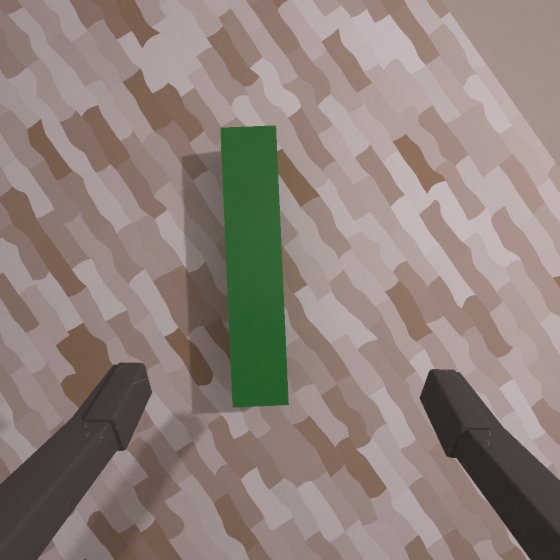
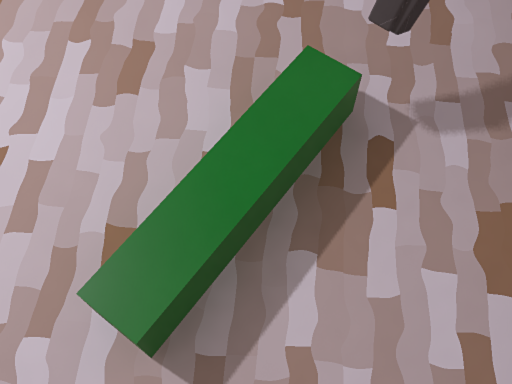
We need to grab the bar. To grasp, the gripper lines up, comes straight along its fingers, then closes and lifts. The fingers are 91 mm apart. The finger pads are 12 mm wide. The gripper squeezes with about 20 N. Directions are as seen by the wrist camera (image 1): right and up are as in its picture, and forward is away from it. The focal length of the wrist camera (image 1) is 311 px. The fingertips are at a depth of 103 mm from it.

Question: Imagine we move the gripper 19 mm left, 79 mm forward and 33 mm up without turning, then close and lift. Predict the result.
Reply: It's held firmly, and lifts cleanly.

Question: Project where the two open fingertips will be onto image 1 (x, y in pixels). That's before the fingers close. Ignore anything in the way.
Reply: [174, 278] and [329, 282]
